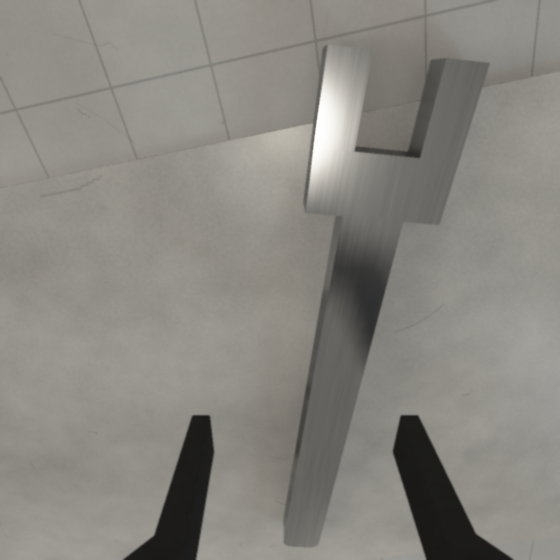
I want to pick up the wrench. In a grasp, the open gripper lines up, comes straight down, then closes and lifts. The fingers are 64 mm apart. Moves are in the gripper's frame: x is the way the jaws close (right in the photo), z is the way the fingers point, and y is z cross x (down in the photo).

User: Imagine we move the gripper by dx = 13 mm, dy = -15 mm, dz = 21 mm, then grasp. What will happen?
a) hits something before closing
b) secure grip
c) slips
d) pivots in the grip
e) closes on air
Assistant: b

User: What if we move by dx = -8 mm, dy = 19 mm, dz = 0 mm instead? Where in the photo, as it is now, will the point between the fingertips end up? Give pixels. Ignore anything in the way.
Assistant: [281, 471]

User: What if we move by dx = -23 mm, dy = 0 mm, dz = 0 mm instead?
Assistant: [238, 434]
